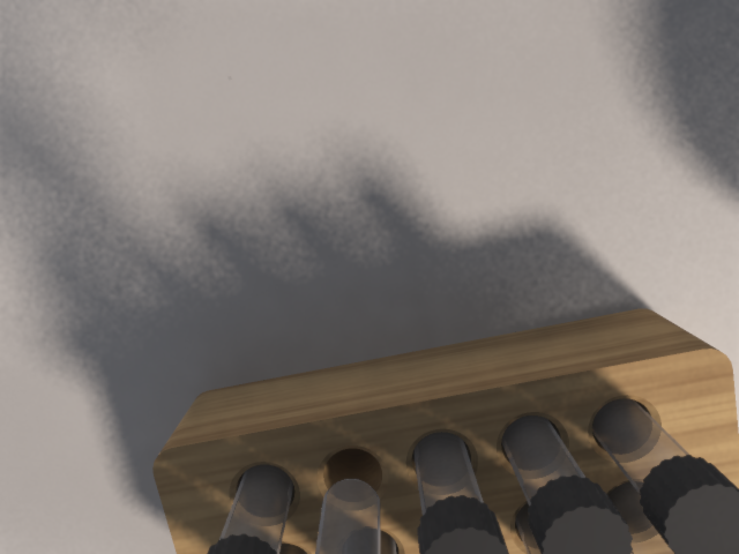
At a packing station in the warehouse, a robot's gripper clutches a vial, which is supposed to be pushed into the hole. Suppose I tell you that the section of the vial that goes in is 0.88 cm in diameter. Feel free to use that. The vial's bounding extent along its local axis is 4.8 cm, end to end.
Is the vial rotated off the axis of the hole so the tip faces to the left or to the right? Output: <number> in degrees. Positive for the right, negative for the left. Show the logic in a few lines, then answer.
Tip at (351, 502)
10 mm back along its center line: (348, 542)
If it were straight, that would be at (350, 540)
The difference has a component of 1.1 px to the left
At about 7.28 px/mm, that's 1.1 / 7.28 = 0.2 mm
Its rear end leans asin(0.2 / 10) = 1° that way, so its tip points to the right
Answer: 1

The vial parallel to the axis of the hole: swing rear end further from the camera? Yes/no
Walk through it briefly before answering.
Tip at (351, 502)
10 mm back along its center line: (348, 542)
If it were straight, that would be at (350, 540)
The difference has a component of 2.0 px further from the camera
At about 6.5 px/mm, that's 2.0 / 6.5 = 0.3 mm
Its rear end leans asin(0.3 / 10) = 2° that way, so its tip points nearer to the camera
Answer: no

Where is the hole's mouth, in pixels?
(352, 478)

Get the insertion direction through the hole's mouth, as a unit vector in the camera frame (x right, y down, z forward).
[0.01, -0.21, 0.98]

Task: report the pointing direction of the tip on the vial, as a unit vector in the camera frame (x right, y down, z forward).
[0.02, -0.24, 0.97]

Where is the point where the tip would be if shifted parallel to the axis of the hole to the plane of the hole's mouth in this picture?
(352, 478)

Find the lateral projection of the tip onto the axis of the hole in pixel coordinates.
(351, 501)
